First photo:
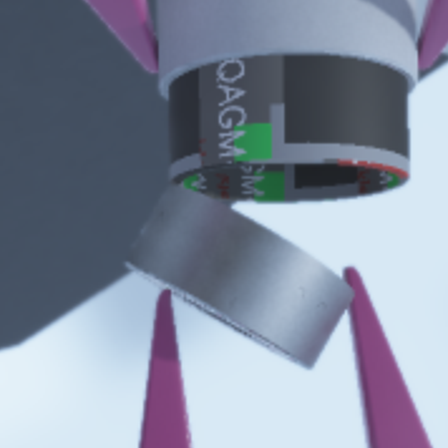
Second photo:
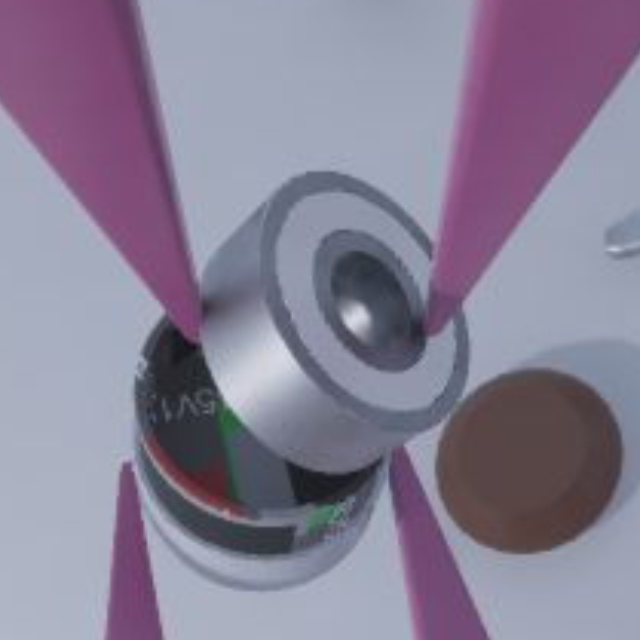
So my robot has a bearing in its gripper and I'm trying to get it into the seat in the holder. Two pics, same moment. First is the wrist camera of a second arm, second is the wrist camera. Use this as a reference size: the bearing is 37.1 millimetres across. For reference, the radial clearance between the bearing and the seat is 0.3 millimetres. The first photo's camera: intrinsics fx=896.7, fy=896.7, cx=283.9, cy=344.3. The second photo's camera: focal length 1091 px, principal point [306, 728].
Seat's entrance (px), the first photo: [290, 185]
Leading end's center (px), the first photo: [261, 242]
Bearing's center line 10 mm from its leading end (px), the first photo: [232, 292]
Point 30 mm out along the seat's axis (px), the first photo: [293, 359]
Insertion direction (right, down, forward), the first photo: [-0.02, -1.00, 0.00]
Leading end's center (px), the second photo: [306, 351]
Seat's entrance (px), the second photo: [268, 393]
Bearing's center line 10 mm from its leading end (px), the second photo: [349, 318]
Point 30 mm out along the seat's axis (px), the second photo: [282, 280]
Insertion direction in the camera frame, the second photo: [-0.10, 0.17, 0.98]
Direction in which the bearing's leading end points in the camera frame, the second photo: [-0.59, 0.19, 0.78]
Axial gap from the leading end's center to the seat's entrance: 9.7 mm
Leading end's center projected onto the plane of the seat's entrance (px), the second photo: [300, 383]
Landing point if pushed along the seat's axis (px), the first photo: [259, 186]
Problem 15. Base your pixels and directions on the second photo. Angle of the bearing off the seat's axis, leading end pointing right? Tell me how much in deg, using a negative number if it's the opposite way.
-30
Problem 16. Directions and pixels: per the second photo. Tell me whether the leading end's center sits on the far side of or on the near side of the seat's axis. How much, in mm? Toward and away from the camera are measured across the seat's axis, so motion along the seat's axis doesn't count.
Far side, 2.6 mm
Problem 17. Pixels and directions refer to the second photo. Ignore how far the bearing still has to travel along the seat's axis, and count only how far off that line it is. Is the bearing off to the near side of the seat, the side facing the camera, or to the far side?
far
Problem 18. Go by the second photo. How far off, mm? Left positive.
-4.7 mm
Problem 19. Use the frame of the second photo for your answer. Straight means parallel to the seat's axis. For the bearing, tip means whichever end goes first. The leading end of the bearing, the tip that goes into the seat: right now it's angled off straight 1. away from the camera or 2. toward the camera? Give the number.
2
